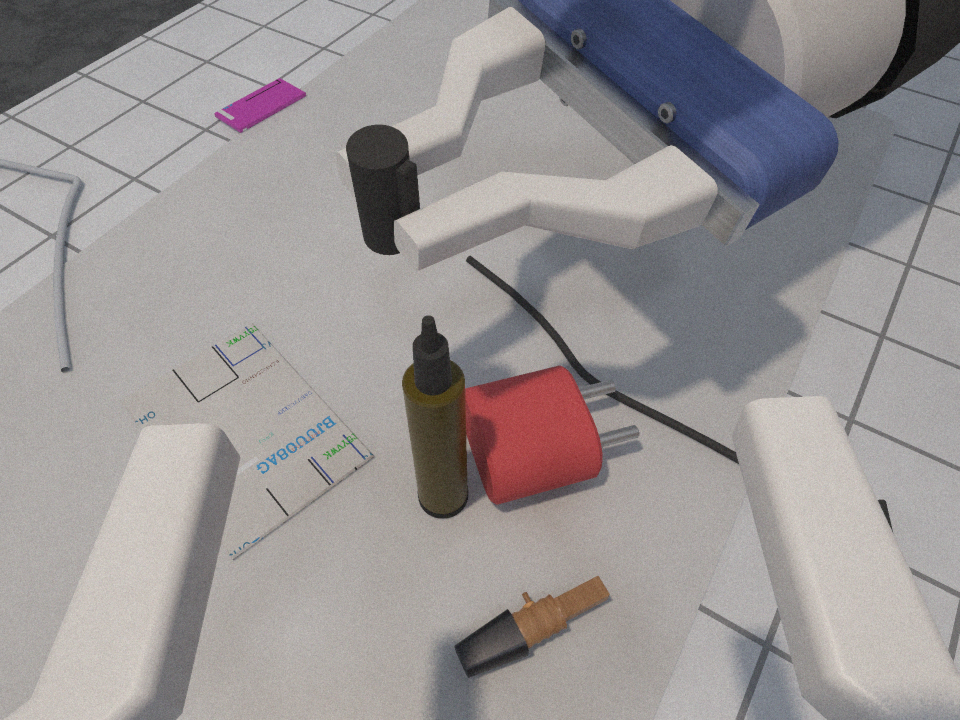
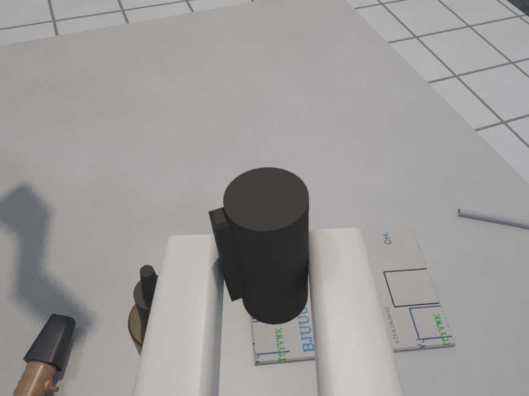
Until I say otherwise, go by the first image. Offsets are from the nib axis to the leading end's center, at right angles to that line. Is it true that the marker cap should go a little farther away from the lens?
No
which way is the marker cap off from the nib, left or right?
left
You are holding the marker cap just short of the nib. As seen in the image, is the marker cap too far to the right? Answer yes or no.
No
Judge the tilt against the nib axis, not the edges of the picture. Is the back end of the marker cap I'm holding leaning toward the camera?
Yes.
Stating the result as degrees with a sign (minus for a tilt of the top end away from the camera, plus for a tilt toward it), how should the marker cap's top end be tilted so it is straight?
-8°
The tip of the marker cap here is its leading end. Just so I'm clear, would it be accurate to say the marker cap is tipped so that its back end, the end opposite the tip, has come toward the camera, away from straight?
Yes
